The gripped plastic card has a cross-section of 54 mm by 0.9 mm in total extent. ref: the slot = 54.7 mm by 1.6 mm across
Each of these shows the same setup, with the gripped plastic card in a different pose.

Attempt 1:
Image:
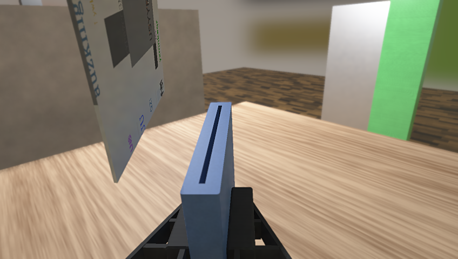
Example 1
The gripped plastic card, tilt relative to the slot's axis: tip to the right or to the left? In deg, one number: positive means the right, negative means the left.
-4.2
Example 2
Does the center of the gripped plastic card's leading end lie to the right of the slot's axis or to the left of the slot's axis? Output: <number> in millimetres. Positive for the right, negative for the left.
-22.2
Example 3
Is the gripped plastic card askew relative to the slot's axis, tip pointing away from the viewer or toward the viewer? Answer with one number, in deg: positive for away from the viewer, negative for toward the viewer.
+9.2

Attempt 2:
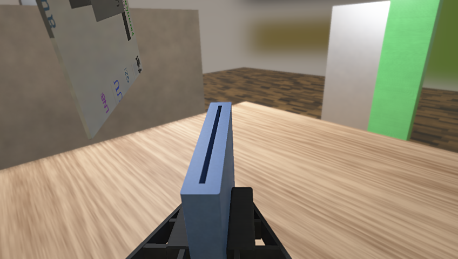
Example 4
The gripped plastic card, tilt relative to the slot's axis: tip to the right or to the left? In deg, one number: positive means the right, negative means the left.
+1.2
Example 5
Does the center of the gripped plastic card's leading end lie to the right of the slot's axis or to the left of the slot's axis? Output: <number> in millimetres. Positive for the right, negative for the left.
-27.0
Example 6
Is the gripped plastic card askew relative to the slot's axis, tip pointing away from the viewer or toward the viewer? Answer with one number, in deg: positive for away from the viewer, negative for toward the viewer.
+4.0

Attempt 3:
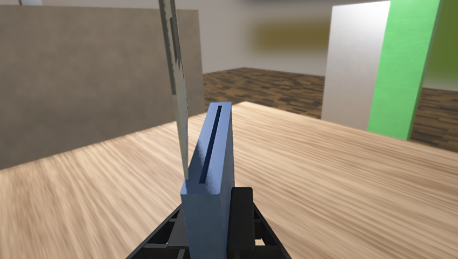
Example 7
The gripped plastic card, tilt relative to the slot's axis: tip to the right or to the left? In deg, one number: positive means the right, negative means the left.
0.0
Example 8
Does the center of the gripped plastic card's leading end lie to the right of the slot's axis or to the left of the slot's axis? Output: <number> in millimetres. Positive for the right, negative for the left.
-9.1
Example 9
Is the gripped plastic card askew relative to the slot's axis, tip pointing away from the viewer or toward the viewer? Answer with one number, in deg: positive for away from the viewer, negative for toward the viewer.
0.0

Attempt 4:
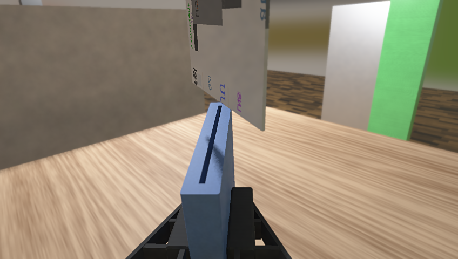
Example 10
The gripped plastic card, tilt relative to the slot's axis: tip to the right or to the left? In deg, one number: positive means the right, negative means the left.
-1.3
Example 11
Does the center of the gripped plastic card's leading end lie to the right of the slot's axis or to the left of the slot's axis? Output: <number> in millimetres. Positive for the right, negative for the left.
+2.6
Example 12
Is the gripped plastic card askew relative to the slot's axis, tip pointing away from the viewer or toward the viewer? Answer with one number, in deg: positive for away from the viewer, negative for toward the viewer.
-1.7

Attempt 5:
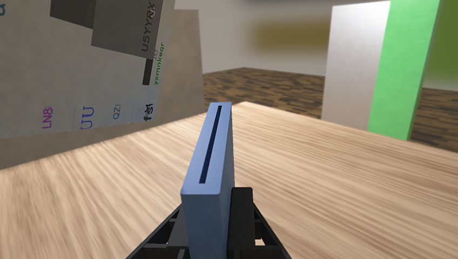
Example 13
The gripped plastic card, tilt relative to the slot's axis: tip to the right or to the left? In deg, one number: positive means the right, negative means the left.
-19.2
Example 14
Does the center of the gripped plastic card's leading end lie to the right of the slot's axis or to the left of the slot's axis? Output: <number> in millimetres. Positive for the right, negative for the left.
-34.9
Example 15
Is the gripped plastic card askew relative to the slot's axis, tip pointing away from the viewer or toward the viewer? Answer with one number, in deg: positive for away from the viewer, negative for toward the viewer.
-9.0

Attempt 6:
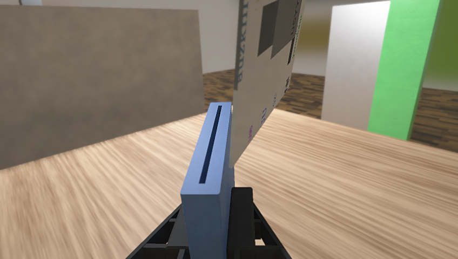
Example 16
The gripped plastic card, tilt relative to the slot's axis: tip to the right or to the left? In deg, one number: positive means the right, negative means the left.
-5.4
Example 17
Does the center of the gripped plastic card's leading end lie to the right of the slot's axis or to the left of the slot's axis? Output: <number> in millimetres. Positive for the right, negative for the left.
+17.8
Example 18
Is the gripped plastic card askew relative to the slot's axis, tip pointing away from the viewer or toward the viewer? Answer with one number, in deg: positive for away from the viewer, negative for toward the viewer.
+9.5

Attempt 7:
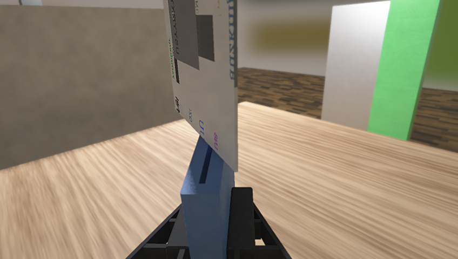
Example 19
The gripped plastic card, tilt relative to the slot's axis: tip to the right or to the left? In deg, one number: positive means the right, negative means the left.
-1.5
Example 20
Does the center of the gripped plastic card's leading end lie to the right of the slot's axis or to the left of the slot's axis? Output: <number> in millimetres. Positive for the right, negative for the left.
-5.0
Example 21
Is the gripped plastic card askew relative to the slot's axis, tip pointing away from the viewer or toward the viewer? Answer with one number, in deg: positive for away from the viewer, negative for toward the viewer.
-0.9

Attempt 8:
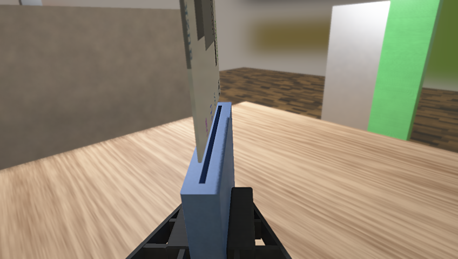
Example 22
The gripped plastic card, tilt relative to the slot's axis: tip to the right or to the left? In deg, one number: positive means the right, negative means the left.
0.0
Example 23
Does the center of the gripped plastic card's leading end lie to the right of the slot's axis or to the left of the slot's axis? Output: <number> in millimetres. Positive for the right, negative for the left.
0.0
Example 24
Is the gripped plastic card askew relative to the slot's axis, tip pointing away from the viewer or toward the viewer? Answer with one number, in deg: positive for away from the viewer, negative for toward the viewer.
0.0
